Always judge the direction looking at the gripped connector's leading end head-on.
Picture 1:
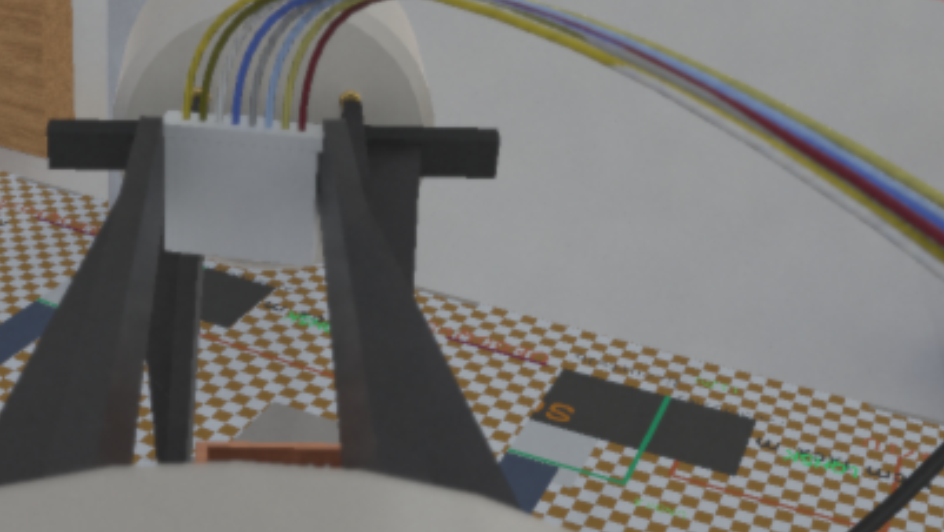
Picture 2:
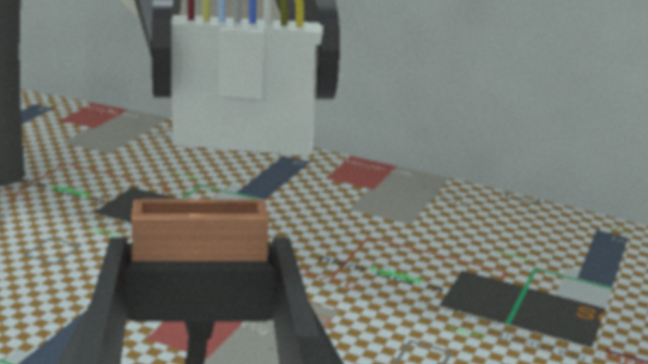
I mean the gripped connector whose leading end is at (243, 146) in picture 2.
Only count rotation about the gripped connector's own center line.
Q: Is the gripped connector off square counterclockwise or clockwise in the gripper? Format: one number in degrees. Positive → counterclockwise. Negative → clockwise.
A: 11.5

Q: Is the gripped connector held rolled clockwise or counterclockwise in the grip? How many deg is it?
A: 11.5° counterclockwise
